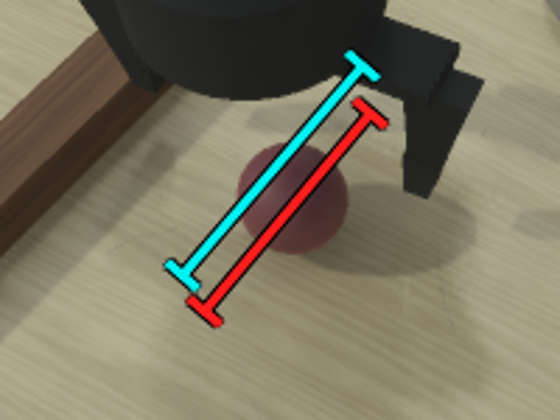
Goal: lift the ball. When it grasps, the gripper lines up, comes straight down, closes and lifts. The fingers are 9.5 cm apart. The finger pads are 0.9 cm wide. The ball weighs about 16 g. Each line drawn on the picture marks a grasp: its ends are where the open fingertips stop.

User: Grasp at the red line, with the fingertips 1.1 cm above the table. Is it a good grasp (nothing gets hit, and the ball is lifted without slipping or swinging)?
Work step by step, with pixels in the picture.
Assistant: Open fingertips: [204, 311] and [370, 113]
Way in: clear.
The fingers overlap it by 2.6 cm from their tips.
Width at the pads: 3.7 cm
Once gripped, the pads press on it head-on.
Weight: about 16 g
Center of mass: [292, 198], 0.2 cm horizontally from the middle of where it's gripped
The pads can hold that.
Answer: Yes.
